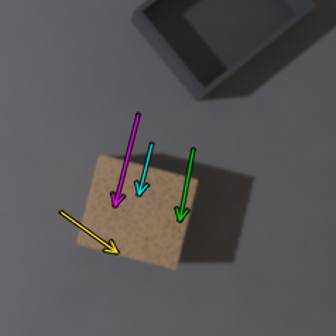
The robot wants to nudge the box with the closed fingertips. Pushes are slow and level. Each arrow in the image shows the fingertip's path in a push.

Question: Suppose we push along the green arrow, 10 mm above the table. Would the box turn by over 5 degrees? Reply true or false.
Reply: true
